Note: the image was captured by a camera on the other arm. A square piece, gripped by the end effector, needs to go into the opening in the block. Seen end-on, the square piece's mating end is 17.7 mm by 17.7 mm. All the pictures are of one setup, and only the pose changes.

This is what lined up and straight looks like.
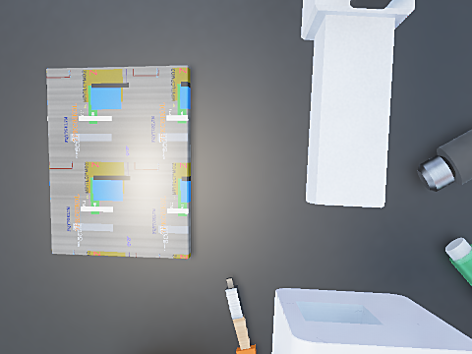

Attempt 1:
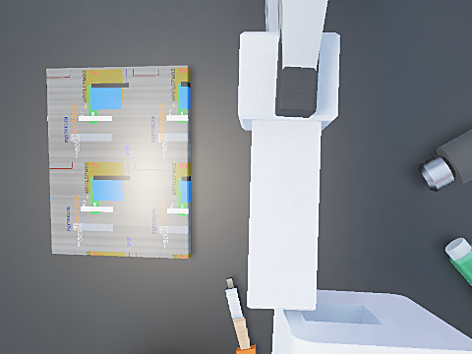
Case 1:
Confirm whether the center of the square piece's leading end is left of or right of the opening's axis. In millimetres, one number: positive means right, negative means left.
-16

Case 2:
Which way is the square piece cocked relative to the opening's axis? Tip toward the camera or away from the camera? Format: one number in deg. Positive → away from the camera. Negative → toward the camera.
0

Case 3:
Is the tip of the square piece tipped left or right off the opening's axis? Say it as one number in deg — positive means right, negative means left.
1

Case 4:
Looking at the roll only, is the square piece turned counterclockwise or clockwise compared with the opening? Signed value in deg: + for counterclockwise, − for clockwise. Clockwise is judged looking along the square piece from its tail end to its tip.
-3
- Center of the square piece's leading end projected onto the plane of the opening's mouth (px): [279, 309]

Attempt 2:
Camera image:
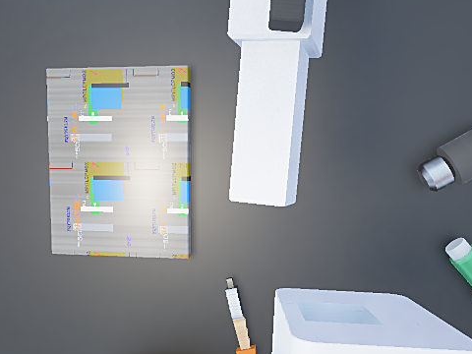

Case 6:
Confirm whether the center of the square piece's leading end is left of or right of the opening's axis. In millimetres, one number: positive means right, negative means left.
-23

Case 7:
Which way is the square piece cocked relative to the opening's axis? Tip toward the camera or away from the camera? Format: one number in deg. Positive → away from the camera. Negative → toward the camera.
3

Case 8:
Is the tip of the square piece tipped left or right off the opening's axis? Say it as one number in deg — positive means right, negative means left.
-2

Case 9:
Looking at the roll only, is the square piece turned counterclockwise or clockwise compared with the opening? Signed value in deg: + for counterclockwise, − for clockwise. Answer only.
-17
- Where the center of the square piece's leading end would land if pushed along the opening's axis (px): [258, 291]

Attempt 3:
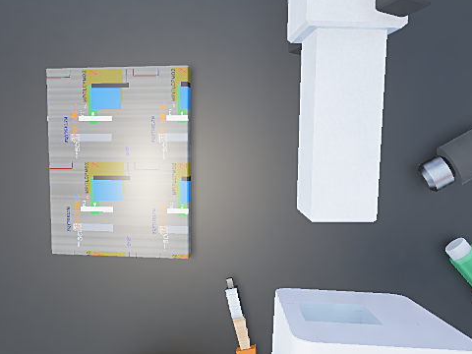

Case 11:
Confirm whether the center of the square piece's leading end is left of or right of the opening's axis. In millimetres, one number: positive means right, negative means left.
-2

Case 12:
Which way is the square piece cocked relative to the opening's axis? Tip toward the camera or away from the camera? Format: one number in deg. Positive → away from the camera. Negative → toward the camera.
8

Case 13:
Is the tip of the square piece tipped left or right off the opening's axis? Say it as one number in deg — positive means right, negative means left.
1

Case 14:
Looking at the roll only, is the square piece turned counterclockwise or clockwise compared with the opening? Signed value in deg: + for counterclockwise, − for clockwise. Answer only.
4
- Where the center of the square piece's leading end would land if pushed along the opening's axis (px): [328, 309]

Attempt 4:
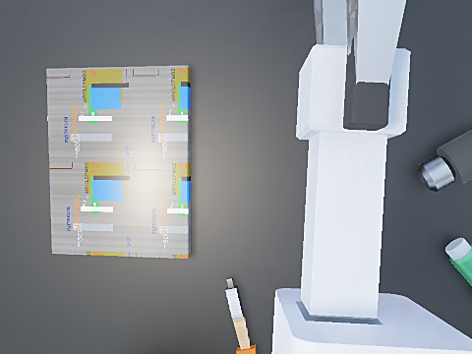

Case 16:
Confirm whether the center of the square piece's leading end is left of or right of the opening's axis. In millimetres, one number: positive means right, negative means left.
0

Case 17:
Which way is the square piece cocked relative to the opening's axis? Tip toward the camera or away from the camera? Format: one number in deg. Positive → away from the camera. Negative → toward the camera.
0

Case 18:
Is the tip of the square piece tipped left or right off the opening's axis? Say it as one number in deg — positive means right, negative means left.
0

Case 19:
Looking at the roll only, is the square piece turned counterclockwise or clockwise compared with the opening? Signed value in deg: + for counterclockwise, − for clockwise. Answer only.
0
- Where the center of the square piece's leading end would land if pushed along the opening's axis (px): [335, 310]

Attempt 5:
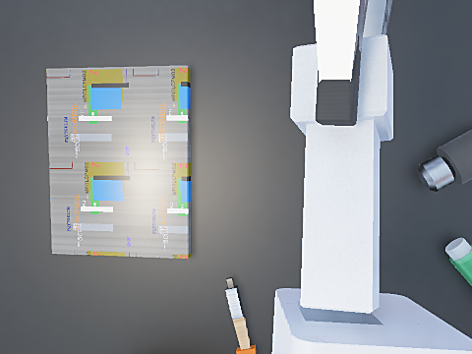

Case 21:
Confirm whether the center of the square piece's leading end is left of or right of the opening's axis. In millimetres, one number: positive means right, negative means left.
1

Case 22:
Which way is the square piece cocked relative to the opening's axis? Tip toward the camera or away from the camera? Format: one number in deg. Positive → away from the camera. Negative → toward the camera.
-10

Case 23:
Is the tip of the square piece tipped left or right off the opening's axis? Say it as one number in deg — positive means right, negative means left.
2

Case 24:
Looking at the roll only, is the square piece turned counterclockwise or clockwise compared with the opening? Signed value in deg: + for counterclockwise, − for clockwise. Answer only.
-23
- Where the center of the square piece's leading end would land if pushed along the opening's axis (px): [340, 317]

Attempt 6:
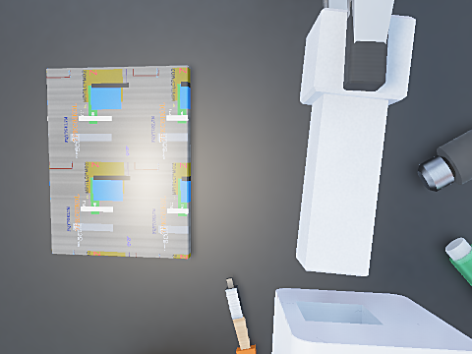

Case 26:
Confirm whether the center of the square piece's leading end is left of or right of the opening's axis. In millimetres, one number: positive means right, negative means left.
-3

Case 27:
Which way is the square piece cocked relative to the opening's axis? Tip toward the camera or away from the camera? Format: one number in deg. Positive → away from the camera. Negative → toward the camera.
1

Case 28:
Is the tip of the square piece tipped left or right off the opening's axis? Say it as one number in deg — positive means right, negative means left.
-3

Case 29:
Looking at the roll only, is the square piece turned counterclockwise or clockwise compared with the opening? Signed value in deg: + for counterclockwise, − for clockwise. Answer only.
1
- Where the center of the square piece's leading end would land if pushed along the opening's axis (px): [327, 304]

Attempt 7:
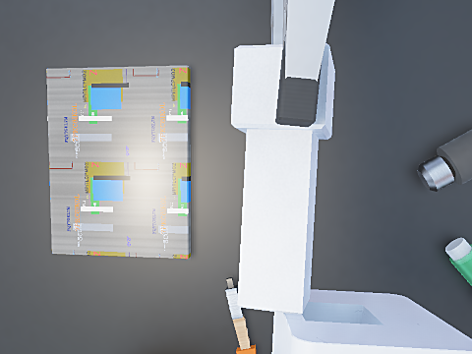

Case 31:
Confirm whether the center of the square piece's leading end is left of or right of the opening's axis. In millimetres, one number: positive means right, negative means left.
-17

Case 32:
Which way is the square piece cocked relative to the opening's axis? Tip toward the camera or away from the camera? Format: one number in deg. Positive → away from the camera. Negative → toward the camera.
0

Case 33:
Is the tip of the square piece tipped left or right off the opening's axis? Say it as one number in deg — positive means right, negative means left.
0

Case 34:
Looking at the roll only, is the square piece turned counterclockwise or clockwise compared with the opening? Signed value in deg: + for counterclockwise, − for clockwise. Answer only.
-15
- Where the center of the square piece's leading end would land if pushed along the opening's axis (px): [275, 305]
